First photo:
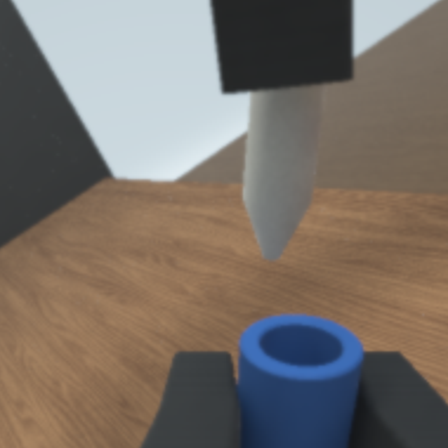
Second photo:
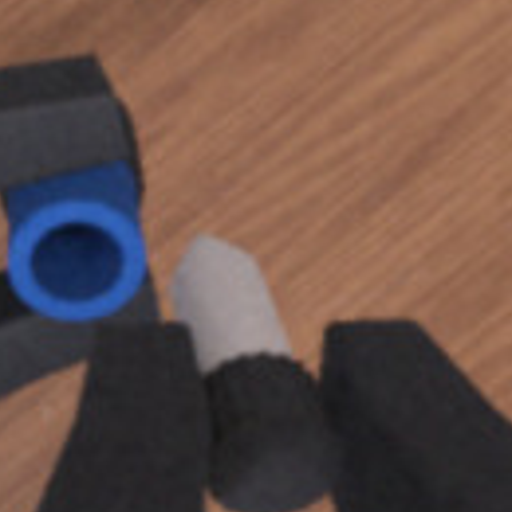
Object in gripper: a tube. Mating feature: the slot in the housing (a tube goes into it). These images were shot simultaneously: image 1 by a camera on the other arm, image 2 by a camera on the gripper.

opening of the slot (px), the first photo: x=301, y=342
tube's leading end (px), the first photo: x=271, y=257
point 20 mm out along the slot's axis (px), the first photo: x=316, y=209
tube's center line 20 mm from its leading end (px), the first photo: x=284, y=125
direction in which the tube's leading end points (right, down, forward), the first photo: [-0.02, 0.85, 0.53]
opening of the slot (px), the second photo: x=77, y=264
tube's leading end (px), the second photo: x=202, y=243
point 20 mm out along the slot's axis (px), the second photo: x=83, y=354
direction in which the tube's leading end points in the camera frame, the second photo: [-0.07, -0.60, 0.80]
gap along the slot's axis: 6.4 mm
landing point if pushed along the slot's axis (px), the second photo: x=195, y=218
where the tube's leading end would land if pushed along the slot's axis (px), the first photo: x=268, y=293

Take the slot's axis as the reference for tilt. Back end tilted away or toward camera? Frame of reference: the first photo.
away

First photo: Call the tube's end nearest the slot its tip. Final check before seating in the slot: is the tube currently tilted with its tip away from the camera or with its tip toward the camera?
It is tilted with its tip 2° toward the camera.

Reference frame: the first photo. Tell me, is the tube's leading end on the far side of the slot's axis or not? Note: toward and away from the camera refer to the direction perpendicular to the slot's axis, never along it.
yes

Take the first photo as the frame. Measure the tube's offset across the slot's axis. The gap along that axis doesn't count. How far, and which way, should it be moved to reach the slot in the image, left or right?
5.7 mm right

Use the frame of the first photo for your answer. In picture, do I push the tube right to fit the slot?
Yes
